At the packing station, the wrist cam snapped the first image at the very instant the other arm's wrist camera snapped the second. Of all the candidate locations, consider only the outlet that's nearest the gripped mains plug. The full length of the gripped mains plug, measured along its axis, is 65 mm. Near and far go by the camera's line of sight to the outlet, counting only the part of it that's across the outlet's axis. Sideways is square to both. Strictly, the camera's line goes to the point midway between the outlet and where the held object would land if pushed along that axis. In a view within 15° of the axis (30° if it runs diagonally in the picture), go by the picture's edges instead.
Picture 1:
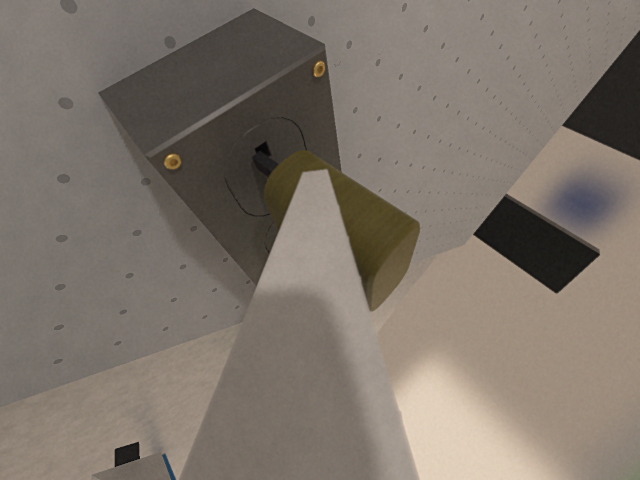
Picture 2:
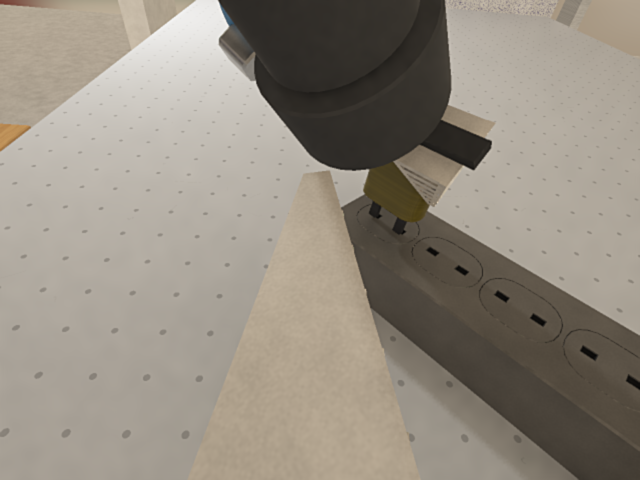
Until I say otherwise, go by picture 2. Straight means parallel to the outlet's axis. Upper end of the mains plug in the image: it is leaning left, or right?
right
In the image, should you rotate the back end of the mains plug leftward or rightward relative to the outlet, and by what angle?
Leftward, 5°
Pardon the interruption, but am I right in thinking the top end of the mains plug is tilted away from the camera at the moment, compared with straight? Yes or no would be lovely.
Yes
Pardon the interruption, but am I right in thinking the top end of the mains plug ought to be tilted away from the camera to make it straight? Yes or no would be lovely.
No
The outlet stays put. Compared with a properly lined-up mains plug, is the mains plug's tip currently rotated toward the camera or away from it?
The tip is rotated 5° toward the camera.
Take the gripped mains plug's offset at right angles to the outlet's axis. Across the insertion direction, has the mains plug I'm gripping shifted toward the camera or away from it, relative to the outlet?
It has shifted toward the camera.
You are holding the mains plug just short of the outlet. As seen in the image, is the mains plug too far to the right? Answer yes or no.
No
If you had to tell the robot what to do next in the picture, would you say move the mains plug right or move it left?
I'd say move it right.
